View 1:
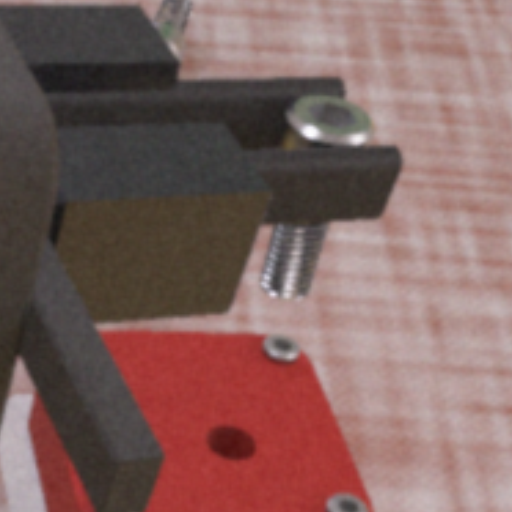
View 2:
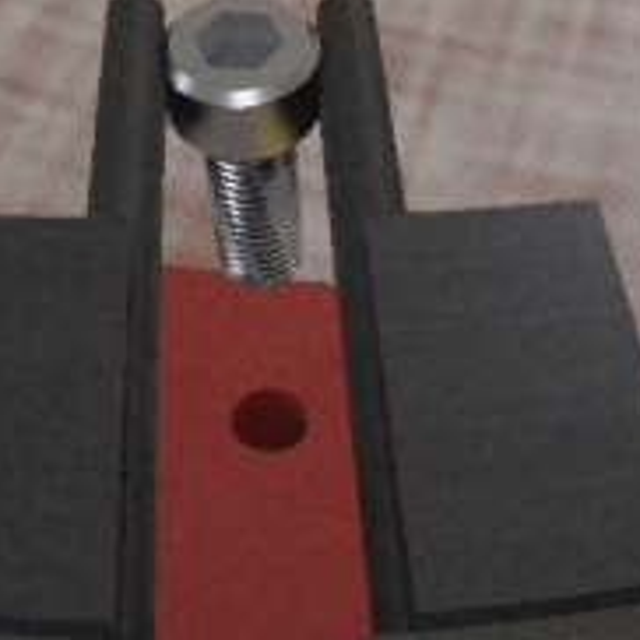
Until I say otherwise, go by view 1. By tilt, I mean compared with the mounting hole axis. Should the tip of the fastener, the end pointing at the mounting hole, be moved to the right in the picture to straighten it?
No
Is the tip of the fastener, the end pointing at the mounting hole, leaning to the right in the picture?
Yes
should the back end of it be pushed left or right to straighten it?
right
